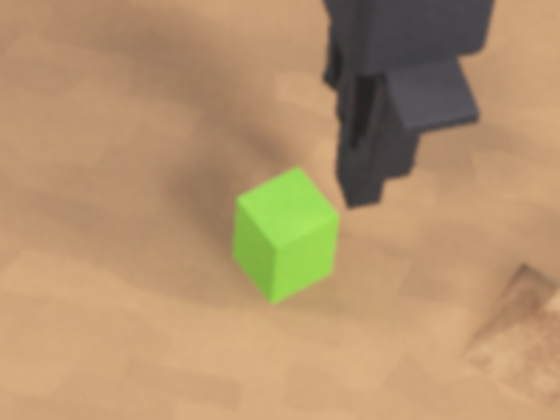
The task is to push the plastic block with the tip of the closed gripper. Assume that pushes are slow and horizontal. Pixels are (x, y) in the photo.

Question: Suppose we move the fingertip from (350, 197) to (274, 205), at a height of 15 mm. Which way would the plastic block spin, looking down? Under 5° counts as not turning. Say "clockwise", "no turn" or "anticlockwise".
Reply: anticlockwise
